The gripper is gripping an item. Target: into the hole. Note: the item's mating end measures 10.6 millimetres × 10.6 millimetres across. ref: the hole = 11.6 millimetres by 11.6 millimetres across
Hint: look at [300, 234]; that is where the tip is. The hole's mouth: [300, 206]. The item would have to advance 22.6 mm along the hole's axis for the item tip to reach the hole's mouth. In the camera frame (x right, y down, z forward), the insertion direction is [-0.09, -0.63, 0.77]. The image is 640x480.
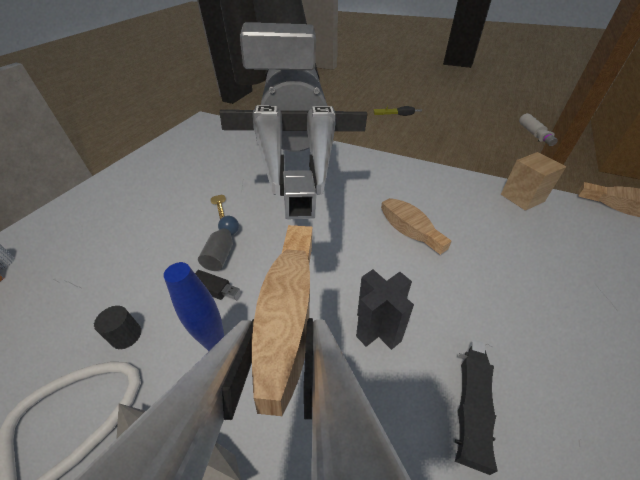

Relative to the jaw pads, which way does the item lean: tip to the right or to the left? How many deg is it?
5 degrees right

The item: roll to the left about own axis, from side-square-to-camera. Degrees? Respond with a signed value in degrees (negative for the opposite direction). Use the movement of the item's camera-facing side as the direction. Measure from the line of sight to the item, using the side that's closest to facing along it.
9

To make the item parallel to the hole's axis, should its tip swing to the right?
no

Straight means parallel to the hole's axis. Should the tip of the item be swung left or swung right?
It should be swung left.

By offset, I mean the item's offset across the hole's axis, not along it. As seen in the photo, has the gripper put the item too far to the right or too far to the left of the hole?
It has put it too far to the left.

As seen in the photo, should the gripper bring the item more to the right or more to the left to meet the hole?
It should bring it more to the right.

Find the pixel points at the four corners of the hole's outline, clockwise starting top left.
[288, 197], [312, 196], [311, 215], [289, 216]

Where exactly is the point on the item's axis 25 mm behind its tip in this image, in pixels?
[293, 275]

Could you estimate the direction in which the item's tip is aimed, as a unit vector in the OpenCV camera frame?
[0.09, -0.64, 0.76]

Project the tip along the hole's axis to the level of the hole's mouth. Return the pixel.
[297, 207]
